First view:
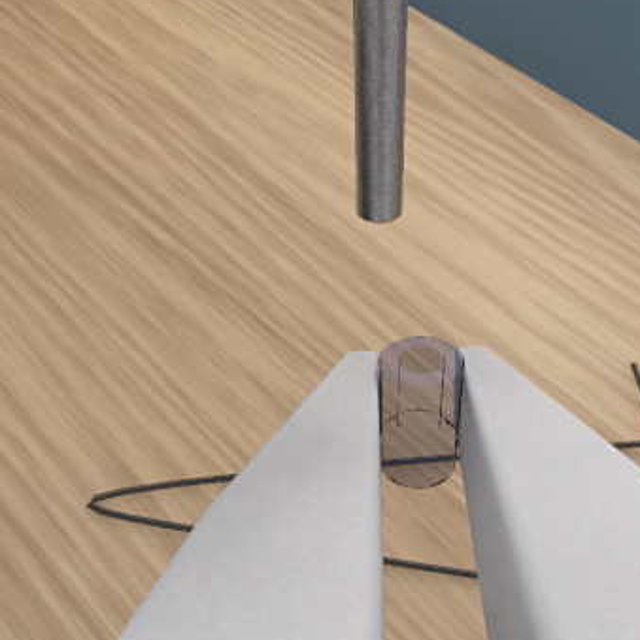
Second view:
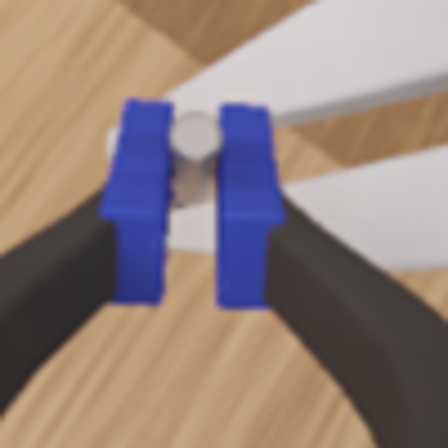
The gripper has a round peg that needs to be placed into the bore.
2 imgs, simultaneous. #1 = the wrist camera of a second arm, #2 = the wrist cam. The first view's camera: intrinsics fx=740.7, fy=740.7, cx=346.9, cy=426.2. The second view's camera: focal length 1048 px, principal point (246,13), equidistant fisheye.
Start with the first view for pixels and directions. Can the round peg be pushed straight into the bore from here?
Not yet. Move the round peg 6.4 mm to the right and 3.5 mm further from the camera. Then slide it straight in.
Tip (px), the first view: (379,215)
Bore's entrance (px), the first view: (421,359)
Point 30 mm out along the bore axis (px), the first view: (429,171)
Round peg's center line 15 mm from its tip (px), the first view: (380,93)
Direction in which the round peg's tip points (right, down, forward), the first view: [0.02, 0.77, 0.64]
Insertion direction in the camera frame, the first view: [0.03, 0.75, 0.66]
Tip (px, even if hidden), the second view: (193,190)
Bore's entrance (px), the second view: (166,174)
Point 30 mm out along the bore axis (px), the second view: (167,154)
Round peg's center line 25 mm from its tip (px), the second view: (194,173)
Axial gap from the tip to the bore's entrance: 25.7 mm
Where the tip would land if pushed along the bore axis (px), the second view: (189,203)
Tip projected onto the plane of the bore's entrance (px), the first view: (379,372)
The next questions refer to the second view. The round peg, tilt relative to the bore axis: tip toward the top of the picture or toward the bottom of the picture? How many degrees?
0°
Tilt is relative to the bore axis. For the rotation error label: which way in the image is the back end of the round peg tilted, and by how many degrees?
Left, 2°
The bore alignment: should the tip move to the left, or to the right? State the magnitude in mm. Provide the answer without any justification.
4.6 mm left
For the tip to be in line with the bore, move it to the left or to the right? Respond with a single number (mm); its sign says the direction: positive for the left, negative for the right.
4.6
